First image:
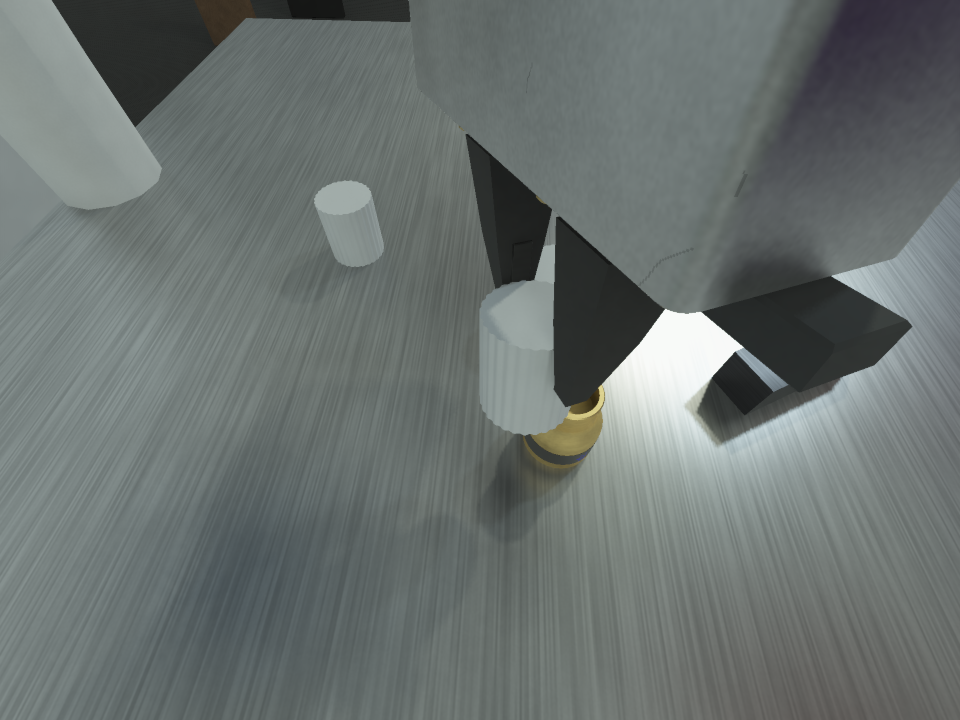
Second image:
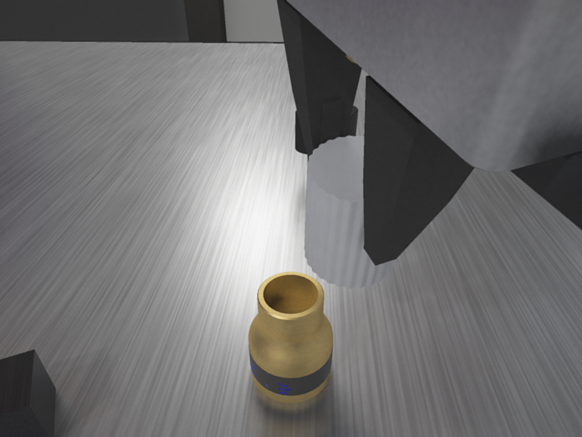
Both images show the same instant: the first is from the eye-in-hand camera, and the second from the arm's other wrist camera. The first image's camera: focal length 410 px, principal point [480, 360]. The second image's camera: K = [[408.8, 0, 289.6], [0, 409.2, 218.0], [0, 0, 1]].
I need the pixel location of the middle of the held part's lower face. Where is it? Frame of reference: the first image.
[524, 397]
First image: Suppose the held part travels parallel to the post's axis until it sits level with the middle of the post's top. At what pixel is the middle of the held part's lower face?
[521, 412]
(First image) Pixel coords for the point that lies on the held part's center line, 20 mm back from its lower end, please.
[530, 347]
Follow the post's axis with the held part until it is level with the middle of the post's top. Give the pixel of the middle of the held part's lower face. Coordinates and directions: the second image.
[346, 276]
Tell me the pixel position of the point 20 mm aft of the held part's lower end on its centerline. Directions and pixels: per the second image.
[356, 201]
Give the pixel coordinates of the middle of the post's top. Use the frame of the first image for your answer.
[574, 391]
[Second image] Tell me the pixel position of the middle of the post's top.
[290, 293]
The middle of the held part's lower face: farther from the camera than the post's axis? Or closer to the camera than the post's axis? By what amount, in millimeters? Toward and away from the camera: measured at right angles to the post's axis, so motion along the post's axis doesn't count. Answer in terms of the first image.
12.7 mm closer
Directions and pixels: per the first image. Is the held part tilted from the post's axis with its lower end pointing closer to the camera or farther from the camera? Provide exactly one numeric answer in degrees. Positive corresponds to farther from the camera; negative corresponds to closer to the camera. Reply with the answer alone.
-10.4
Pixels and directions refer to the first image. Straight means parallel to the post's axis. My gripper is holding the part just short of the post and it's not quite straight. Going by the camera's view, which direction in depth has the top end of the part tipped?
Away from the camera
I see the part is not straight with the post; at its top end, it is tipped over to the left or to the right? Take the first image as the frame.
It is tipped to the left.
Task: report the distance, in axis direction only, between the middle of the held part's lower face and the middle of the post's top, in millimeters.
9.5
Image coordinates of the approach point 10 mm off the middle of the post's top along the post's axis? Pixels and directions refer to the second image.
[290, 266]
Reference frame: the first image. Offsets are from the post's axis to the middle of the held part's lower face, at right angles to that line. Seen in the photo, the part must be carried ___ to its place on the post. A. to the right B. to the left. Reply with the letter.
A
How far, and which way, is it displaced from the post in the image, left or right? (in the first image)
13.6 mm left
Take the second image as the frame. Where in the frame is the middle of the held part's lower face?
[348, 251]
